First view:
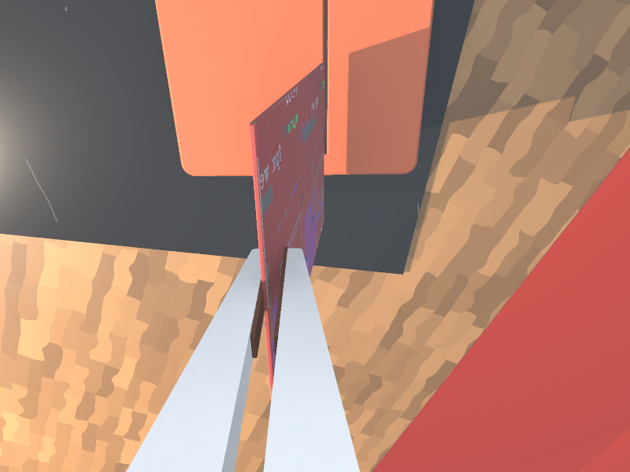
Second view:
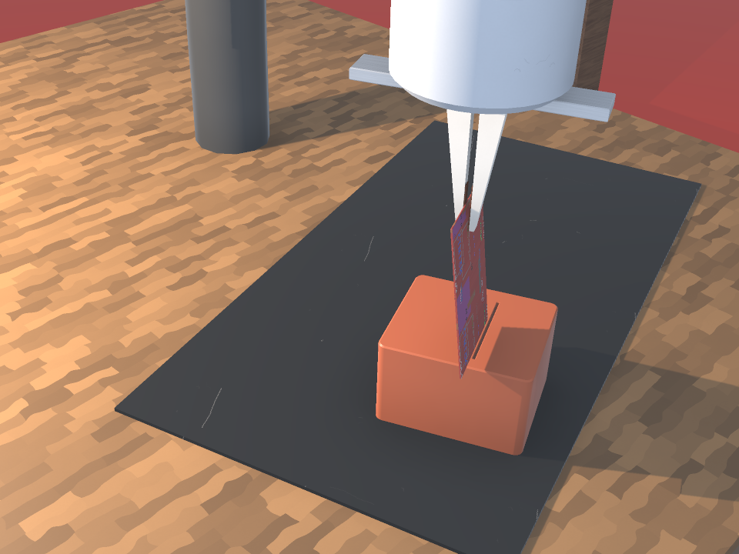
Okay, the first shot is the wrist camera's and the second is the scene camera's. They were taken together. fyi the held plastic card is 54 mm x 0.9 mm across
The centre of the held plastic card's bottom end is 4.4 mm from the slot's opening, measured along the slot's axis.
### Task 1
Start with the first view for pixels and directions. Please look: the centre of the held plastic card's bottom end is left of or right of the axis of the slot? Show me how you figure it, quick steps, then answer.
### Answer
Leading end at (322, 148), slot at (325, 71)
Gap along the axis ≈ 4.4 mm
Pushed straight in, it lands at (322, 145)
Its miss has a component of 2.3 px left
Scale that way ≈ 2.98 px/mm
Offset = 2.3 / 2.98 = 0.8 mm
Answer: Left
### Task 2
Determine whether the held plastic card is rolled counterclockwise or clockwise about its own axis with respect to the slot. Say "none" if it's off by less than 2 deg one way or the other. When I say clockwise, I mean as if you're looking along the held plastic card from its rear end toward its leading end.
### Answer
none
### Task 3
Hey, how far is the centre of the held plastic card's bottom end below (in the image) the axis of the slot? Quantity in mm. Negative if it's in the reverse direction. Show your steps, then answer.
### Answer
Leading end at (322, 148), slot at (325, 71)
Gap along the axis ≈ 4.4 mm
Pushed straight in, it lands at (322, 145)
Its miss has a component of 73.1 px down in the image
Scale that way ≈ 3.05 px/mm
Offset = 73.1 / 3.05 = 24.0 mm
Answer: +24.0
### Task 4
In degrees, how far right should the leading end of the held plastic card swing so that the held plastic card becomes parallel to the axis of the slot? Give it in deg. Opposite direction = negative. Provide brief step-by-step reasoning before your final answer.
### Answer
Leading end at (322, 148)
50 mm back along its center line: (300, 206)
If it were straight, that would be at (328, 207)
The difference has a component of 28.0 px left
At about 4.27 px/mm, that's 28.0 / 4.27 = 6.6 mm
Its rear end leans asin(6.6 / 50) = 8° that way, so its leading end points right
Answer: -8
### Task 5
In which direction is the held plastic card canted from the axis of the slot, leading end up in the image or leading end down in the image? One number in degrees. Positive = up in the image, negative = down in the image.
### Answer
0
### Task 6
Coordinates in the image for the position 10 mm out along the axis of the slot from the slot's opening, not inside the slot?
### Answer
(326, 75)
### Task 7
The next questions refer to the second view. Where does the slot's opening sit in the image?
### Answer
(486, 329)
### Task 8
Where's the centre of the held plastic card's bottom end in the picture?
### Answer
(474, 348)
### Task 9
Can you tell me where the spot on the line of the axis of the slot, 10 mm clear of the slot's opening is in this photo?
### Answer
(488, 314)
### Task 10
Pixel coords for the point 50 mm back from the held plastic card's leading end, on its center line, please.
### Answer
(470, 266)
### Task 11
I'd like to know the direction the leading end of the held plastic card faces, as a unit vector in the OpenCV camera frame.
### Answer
[0.10, 0.85, 0.52]
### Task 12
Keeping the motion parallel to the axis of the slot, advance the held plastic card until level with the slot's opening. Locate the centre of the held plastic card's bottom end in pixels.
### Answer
(473, 354)
